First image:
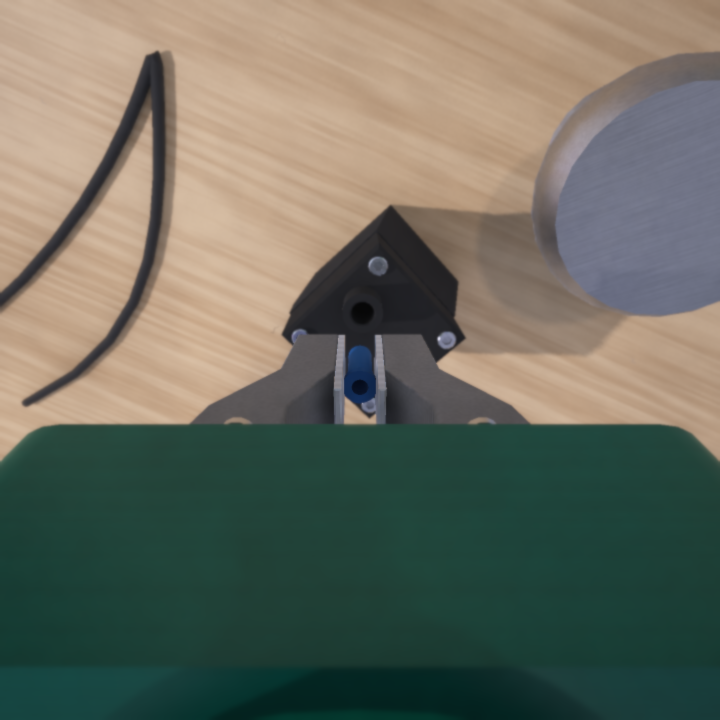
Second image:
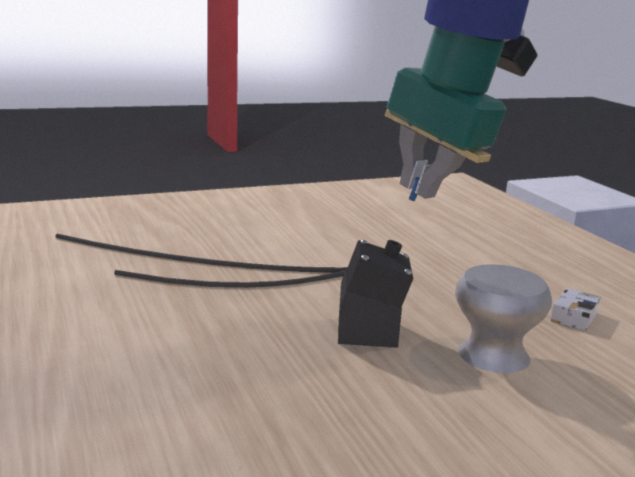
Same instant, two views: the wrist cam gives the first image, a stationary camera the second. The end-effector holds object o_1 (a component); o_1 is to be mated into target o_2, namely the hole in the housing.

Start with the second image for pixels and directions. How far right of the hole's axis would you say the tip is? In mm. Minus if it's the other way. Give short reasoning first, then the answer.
Tip at (411, 199), hole at (394, 243)
Gap along the axis ≈ 42.2 mm
Pushed straight in, it lands at (394, 242)
Its miss has a component of 0.6 px left
Scale that way ≈ 1.13 px/mm
Offset = 0.6 / 1.13 = 0.5 mm
Answer: -0.5

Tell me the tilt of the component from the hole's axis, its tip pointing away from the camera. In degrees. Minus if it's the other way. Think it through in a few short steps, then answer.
If it were straight, the component would be seen about 76° from end-on
It's seen about 76° from end-on
Its rear end leans 76 - 76 = 0°
Answer: 0

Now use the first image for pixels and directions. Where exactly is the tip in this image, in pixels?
(360, 356)

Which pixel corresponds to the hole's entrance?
(362, 313)

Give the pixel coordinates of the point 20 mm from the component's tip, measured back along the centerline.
(359, 387)

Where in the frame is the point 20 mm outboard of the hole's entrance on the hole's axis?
(362, 331)

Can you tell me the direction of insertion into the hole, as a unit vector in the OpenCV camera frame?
[0.00, -0.36, 0.93]

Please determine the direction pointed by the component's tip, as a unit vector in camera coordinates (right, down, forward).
[0.00, -0.36, 0.93]

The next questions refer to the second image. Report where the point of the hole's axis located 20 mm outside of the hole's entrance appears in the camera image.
(403, 223)

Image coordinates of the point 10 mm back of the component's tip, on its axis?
(415, 189)

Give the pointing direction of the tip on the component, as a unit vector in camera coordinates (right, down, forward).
[-0.32, 0.88, 0.34]

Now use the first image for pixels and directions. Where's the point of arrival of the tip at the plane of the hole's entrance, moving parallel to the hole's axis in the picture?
(360, 312)
